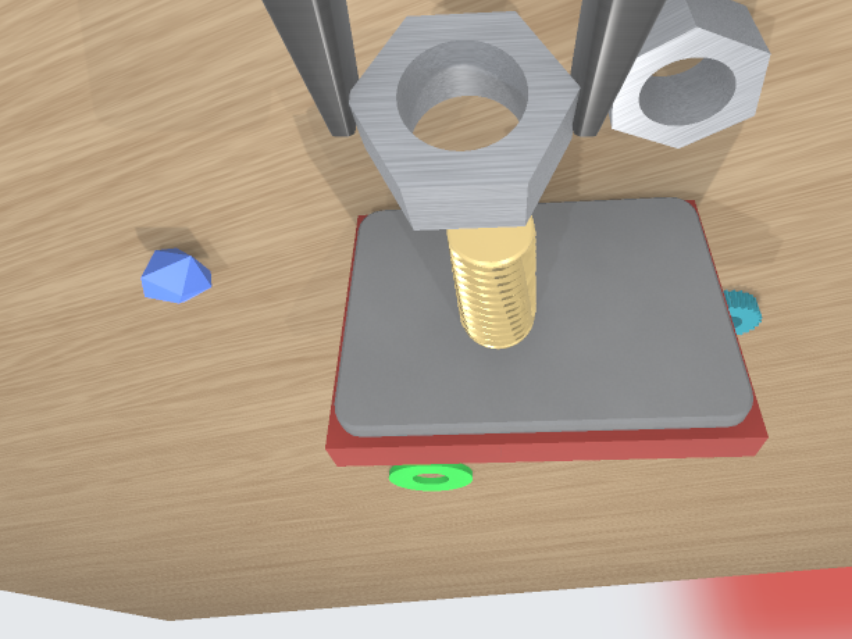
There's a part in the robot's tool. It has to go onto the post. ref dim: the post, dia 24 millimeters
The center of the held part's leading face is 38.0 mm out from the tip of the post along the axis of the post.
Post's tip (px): (490, 225)
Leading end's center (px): (467, 144)
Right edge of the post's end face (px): (531, 222)
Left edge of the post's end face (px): (449, 229)
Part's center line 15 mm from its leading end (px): (463, 107)
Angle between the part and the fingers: 14 deg
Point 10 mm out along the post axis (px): (488, 202)
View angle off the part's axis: 29 deg
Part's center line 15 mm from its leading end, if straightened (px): (462, 94)
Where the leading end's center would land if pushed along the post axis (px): (478, 242)
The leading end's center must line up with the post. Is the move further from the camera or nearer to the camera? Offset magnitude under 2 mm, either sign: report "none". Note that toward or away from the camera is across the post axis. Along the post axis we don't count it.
Further
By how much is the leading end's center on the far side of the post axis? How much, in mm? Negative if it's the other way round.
-4.8
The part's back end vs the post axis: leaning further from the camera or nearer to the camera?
Nearer
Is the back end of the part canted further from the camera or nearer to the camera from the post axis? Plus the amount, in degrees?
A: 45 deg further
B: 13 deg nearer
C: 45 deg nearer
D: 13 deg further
B
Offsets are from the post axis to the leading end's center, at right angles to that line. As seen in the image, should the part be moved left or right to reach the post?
Right
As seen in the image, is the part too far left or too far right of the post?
Too far left
